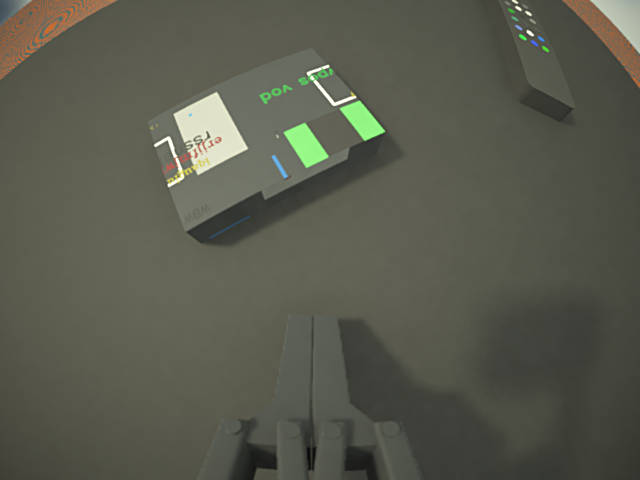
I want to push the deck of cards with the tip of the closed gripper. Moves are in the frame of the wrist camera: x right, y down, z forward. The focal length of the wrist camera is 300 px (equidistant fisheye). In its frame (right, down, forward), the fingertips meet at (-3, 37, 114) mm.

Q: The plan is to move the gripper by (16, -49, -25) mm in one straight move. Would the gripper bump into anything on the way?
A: No.

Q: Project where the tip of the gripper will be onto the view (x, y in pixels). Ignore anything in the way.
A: (364, 202)

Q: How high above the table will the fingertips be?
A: 46 mm
